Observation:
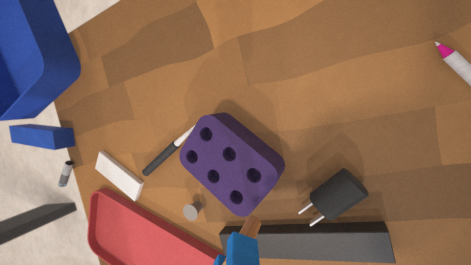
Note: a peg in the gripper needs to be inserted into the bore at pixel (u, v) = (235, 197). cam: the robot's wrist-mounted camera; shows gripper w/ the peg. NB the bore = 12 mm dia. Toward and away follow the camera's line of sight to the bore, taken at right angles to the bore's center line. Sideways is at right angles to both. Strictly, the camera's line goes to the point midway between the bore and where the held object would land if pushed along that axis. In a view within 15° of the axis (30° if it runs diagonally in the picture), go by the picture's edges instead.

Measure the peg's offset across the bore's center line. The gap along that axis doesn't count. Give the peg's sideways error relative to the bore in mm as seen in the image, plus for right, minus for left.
+22.6 mm

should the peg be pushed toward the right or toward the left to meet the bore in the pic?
toward the left

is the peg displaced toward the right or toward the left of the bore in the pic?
toward the right
